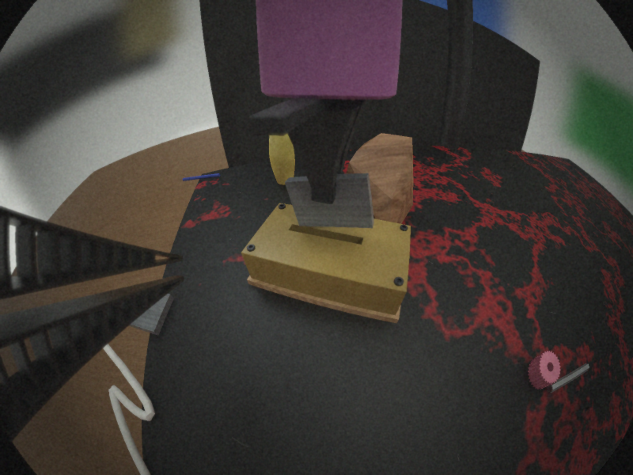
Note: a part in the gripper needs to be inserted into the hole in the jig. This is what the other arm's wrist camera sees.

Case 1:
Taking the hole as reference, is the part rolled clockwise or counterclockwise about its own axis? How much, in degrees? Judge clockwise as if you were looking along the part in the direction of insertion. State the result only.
0°
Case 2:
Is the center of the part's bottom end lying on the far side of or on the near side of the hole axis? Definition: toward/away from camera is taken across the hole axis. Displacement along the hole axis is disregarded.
far side
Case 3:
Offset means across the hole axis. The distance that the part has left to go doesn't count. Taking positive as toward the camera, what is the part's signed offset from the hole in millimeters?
-1.8 mm
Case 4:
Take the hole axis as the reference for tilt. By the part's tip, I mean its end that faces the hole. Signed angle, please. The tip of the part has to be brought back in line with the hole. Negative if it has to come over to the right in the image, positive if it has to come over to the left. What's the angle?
10°
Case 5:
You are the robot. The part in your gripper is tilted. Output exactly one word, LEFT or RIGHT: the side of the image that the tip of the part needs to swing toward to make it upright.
LEFT
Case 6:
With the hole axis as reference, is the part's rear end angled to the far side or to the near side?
far side
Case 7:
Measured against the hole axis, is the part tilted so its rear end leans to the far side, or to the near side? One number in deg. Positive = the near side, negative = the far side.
-3
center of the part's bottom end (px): (335, 224)
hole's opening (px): (325, 233)
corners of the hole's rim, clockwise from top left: (292, 224), (363, 237), (361, 244), (288, 229)
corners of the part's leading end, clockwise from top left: (302, 220), (374, 222), (372, 228), (299, 226)
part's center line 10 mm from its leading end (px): (332, 212)
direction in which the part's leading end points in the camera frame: [0.22, 0.76, 0.61]
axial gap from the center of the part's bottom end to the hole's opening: 7.0 mm
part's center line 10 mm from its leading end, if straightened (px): (335, 212)
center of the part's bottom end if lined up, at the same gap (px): (324, 225)
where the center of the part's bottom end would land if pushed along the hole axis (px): (335, 231)
